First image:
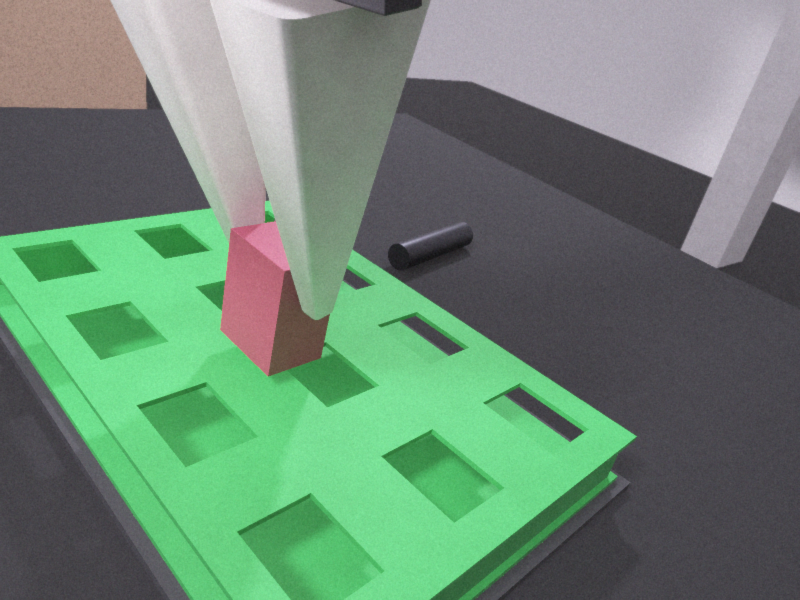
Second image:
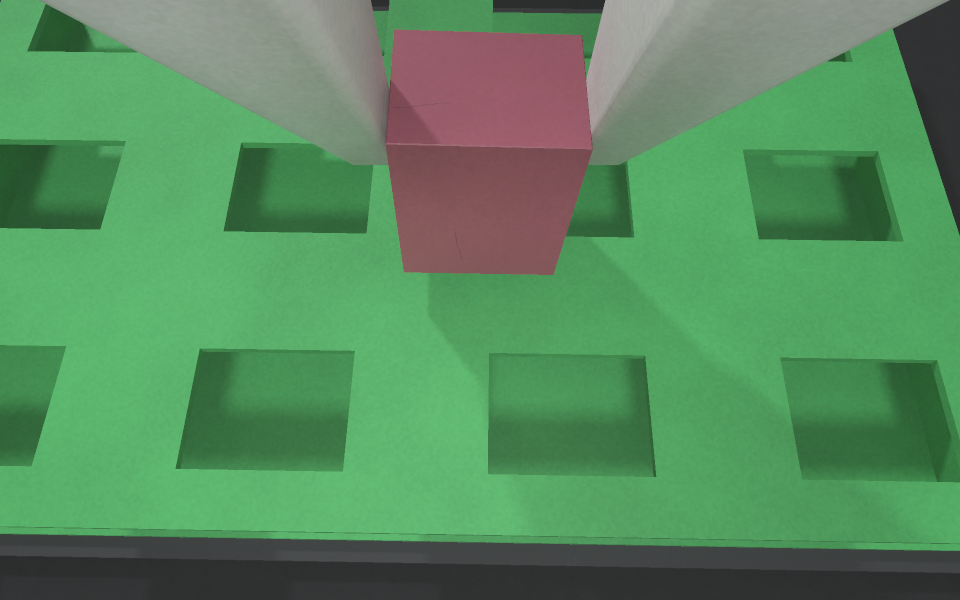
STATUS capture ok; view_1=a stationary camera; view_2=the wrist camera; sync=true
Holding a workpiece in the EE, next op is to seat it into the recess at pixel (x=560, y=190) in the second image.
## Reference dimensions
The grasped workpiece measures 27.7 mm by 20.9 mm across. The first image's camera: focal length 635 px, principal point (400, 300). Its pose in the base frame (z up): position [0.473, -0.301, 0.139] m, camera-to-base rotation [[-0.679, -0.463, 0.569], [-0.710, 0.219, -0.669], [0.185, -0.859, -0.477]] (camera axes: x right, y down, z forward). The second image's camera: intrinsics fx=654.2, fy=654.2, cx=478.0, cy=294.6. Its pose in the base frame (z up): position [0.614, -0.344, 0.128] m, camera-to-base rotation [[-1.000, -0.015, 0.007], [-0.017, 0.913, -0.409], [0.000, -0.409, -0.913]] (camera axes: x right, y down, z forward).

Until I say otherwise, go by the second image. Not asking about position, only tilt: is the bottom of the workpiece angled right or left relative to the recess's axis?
Left
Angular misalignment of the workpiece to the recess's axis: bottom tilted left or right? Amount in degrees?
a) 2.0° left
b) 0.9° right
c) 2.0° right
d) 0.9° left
a
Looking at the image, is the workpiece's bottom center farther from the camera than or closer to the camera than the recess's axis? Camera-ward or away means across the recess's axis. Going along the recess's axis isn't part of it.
Closer
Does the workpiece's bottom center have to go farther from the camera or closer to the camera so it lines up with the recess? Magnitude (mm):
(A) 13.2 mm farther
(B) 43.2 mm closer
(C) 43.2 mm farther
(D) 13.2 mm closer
A
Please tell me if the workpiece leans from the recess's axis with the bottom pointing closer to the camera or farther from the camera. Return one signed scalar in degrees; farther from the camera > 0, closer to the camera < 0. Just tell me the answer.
-1.3
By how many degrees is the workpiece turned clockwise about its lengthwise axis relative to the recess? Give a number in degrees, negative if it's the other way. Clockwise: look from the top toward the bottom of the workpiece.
-1.0
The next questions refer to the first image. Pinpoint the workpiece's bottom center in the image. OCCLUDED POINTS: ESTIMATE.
(270, 344)
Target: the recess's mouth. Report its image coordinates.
(326, 372)
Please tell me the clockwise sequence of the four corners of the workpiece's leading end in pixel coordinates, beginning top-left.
(220, 330), (272, 315), (321, 358), (267, 377)
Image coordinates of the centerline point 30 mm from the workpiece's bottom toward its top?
(282, 265)
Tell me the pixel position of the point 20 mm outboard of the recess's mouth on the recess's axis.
(335, 321)
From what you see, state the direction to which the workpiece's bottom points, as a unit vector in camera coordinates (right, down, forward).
[-0.22, 0.84, 0.49]
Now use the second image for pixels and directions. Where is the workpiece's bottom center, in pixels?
(478, 225)
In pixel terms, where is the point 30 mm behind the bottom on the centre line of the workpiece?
(486, 121)
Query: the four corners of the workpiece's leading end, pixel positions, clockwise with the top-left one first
(408, 179), (548, 182), (553, 275), (403, 272)
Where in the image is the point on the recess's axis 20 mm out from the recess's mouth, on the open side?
(573, 127)
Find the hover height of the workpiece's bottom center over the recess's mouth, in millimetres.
4.8 mm
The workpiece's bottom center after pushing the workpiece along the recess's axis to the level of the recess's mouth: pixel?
(478, 237)
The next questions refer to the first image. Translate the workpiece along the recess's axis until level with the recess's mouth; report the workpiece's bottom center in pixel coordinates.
(269, 356)
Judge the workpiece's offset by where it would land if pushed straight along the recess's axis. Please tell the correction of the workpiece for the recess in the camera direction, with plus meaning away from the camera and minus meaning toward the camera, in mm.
-5.3 mm
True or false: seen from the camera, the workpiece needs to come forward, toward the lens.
True
